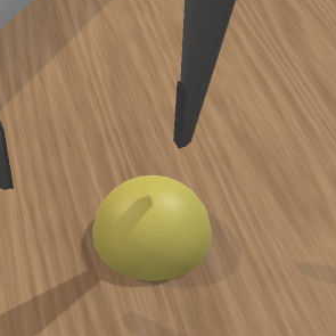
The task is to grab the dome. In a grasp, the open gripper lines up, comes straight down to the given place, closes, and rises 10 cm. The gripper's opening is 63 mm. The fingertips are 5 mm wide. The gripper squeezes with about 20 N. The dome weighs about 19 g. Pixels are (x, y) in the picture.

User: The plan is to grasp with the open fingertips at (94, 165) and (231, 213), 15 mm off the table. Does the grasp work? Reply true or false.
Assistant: false
